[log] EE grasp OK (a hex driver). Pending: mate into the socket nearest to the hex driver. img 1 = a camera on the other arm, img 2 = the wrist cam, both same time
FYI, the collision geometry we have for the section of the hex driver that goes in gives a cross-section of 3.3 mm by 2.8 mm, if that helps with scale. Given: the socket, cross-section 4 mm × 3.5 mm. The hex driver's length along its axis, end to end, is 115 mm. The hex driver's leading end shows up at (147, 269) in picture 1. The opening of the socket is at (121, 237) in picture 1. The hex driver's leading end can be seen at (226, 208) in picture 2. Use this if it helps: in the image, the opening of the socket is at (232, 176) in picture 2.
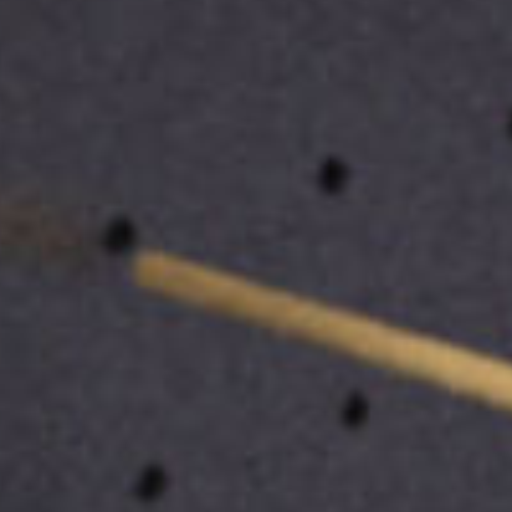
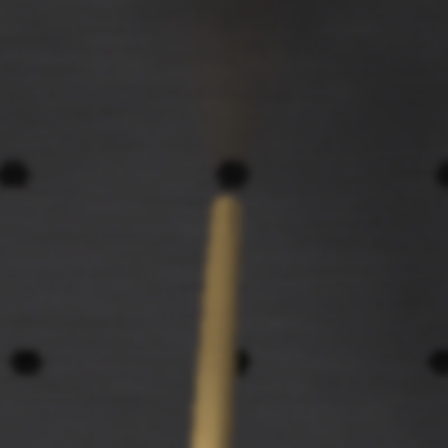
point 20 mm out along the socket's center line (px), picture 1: (260, 281)
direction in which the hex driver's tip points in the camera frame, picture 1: [-0.73, -0.28, 0.62]
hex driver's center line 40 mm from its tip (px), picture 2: (215, 395)
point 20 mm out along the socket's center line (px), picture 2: (228, 254)
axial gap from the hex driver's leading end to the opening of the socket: 4.4 mm
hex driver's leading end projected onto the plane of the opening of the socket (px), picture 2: (227, 192)
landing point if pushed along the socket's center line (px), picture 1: (118, 259)
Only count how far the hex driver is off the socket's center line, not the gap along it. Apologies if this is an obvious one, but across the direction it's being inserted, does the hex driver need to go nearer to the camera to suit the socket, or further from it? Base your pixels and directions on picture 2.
nearer
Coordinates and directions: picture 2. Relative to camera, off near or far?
Far
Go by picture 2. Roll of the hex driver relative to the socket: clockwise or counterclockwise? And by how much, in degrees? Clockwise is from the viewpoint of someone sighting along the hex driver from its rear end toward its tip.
Hard to tell from this view: probably between 0 degrees and 36 degrees counterclockwise. A closer look or another angle would help.
